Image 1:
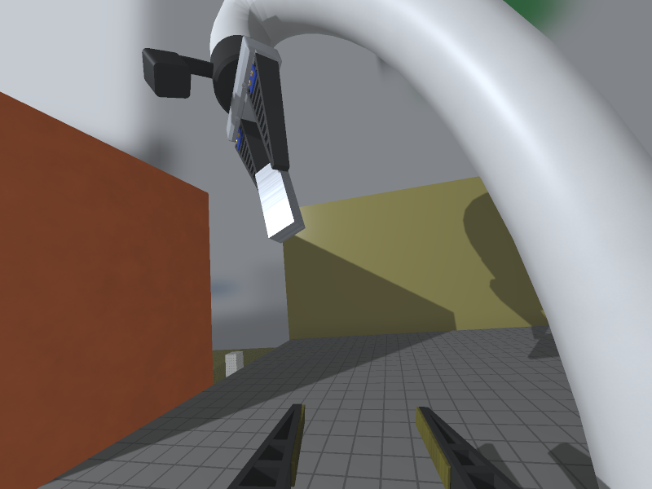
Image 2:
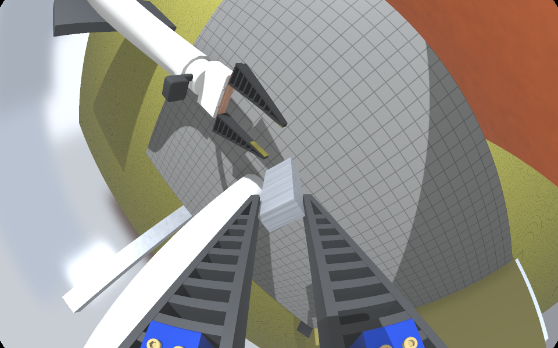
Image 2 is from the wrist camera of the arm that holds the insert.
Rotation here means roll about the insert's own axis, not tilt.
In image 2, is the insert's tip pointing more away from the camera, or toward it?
Away

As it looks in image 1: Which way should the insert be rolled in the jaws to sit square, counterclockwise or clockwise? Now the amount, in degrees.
30° counterclockwise

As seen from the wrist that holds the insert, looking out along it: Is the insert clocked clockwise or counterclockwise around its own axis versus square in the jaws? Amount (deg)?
30° counterclockwise
